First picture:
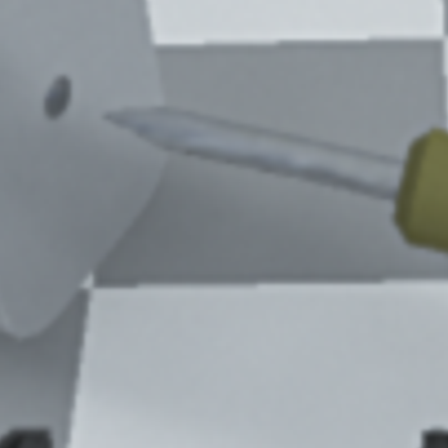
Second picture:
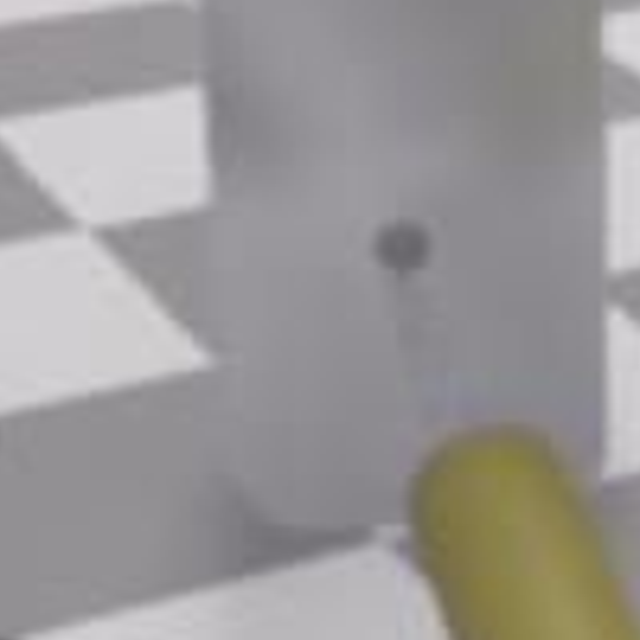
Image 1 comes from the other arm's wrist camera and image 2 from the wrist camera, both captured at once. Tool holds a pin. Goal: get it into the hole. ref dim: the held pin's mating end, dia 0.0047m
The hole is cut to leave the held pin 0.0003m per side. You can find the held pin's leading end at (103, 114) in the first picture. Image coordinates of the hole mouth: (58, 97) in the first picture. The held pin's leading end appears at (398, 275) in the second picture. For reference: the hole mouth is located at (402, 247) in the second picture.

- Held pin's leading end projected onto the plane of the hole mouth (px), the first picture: (58, 98)
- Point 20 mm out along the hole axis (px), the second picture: (392, 337)
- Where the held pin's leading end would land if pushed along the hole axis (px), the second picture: (401, 248)
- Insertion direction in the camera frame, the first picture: [-0.88, -0.34, 0.32]
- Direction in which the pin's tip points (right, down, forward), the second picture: [-0.29, -0.39, 0.87]

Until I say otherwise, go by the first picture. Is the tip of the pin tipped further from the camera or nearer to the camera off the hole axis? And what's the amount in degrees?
Nearer, 13.3°

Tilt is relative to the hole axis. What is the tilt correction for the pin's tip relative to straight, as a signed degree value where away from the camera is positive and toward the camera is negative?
+13.3°

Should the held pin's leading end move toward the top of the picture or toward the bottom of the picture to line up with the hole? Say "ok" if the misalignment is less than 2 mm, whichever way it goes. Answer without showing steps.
ok

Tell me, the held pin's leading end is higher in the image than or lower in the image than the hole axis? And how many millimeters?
0.0 mm

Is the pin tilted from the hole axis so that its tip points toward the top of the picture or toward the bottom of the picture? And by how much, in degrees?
Down, 6.6°

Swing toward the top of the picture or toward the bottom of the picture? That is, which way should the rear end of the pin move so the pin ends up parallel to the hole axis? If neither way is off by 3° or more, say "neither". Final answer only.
Down
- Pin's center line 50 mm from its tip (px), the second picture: (528, 596)
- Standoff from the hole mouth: 6.4 mm
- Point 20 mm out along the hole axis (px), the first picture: (206, 149)
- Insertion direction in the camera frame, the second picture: [-0.06, -0.31, 0.95]
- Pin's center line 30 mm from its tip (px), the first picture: (362, 172)

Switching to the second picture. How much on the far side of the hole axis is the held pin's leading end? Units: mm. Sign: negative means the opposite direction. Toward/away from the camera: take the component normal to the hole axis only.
0.0

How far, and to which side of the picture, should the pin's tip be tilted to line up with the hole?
14.2° to the right

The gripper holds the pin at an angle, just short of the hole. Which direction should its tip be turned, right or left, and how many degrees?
Right, 14.2 degrees
